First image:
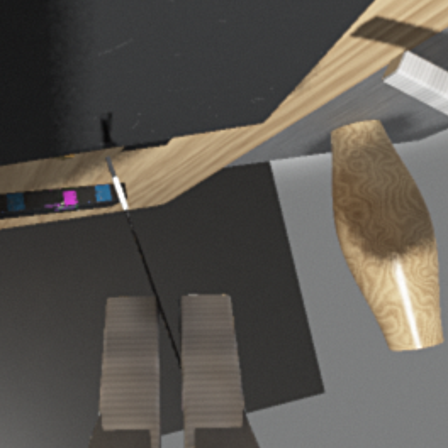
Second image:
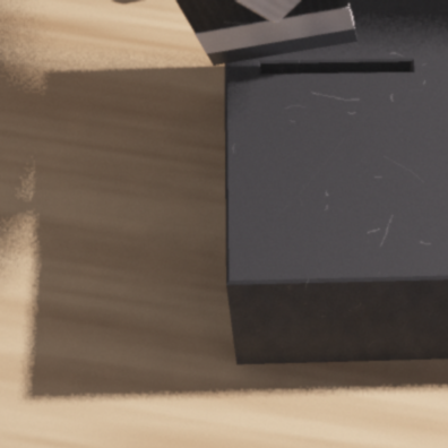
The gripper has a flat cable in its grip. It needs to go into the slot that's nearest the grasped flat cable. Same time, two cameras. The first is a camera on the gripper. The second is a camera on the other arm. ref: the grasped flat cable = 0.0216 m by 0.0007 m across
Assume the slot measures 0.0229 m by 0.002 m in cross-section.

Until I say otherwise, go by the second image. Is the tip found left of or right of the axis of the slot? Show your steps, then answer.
Tip at (284, 51), slot at (336, 66)
Gap along the axis ≈ 3.4 mm
Pushed straight in, it lands at (284, 65)
Its miss has a component of 52.3 px left
Scale that way ≈ 6.66 px/mm
Offset = 52.3 / 6.66 = 7.9 mm
=> Left
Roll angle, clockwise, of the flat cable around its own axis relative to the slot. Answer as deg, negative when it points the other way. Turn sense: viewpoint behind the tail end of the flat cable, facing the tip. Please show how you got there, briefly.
Across its tip, its midline runs from (214, 63) to (355, 39)
Matched to the slot, that would run from (214, 59) to (356, 42)
So it's rolled about 3° counterclockwise
=> -3
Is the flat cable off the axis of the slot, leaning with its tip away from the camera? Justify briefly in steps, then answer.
Tip at (284, 51)
10 mm back along its center line: (271, 18)
If it were straight, that would be at (284, 6)
The difference has a component of 11.7 px toward the camera
At about 5.99 px/mm, that's 11.7 / 5.99 = 2.0 mm
Its tail end leans asin(2.0 / 10) = 12° that way, so its tip points away from the camera
=> Yes
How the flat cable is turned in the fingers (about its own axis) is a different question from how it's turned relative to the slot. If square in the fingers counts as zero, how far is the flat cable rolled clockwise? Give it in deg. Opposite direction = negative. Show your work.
Across its tip, its midline runs from (214, 63) to (355, 39)
Square in the fingers, that would run from (215, 69) to (354, 32)
So it's rolled about 6° clockwise
=> 6
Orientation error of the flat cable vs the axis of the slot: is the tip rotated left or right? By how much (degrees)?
Right, 10°
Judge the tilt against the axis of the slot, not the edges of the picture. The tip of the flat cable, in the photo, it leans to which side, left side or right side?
right
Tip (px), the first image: (106, 156)
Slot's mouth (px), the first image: (105, 129)
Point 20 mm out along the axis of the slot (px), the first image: (124, 237)
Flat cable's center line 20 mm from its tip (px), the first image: (141, 253)
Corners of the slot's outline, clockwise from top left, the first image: (100, 114), (112, 112), (110, 143), (100, 144)
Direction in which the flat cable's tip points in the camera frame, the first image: [-0.34, -0.94, 0.07]
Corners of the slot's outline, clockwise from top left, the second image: (260, 62), (411, 59), (412, 70), (260, 73)
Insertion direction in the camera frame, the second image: [-0.03, 0.35, 0.93]
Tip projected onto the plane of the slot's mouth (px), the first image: (104, 140)
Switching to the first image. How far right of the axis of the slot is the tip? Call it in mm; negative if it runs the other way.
-0.7
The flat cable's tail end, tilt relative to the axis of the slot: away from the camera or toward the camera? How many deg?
Away, 12°
